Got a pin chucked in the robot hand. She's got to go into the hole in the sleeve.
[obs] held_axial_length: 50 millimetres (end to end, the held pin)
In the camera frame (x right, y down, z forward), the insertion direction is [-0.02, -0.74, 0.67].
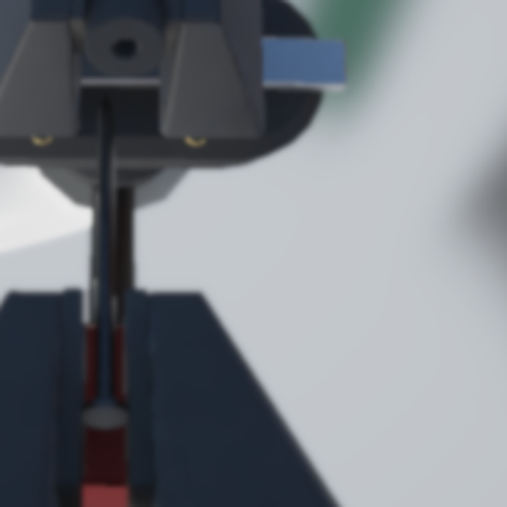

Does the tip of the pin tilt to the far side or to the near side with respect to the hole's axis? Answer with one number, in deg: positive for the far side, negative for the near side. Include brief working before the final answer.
If it were straight, the pin would be seen about 44° from end-on
It's seen about 40° from end-on
Its back end leans 44 - 40 = 4° to the near side, so its tip points to the far side
Final answer: +4

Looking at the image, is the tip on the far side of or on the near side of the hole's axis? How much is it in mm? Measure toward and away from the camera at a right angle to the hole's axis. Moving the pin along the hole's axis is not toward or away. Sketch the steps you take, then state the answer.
Tip at (106, 94), hole at (125, 48)
Gap along the axis ≈ 8.1 mm
Pushed straight in, it lands at (106, 57)
Its miss has a component of 9.0 px to the far side
Scale that way ≈ 5.04 px/mm
Offset = 9.0 / 5.04 = 1.8 mm
Final answer: far side, 1.8 mm

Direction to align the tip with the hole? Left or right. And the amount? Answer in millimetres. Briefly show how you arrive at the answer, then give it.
Tip at (106, 94), hole at (125, 48)
Gap along the axis ≈ 8.1 mm
Pushed straight in, it lands at (106, 57)
Its miss has a component of 19.5 px left
Scale that way ≈ 6.65 px/mm
Offset = 19.5 / 6.65 = 2.9 mm
Final answer: right, 2.9 mm

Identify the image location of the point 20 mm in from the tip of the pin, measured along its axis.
(105, 197)

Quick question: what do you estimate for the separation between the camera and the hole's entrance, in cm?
11.3 cm

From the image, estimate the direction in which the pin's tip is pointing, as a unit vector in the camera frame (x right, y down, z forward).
[-0.02, -0.69, 0.72]

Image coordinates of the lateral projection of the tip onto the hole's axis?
(126, 85)
